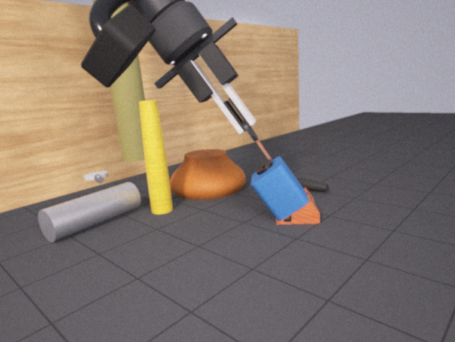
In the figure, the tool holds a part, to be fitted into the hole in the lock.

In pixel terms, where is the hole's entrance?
x=263, y=166

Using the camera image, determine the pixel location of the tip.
x=271, y=160

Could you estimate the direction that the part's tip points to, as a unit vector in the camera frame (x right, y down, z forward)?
[0.58, 0.79, 0.17]

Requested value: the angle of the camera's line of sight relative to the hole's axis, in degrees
78

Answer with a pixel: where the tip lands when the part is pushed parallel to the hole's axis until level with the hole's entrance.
x=272, y=162

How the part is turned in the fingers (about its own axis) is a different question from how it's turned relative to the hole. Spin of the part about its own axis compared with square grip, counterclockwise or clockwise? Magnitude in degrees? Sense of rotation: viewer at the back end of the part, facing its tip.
Unclear from this view: somewhere between 48° clockwise and 8° counterclockwise. I'd look again from closer, or from another side.

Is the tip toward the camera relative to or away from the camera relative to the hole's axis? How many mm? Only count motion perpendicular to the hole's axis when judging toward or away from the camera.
Unclear from this view: probably between 19.0 mm toward and 0.0 mm. I'd look again from closer, or from another side.

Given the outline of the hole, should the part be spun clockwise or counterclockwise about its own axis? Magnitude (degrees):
Hard to tell from this view: somewhere between 30° clockwise and 27° counterclockwise. A closer look or another angle would help.

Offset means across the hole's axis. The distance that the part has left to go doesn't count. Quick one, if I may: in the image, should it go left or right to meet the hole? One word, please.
left
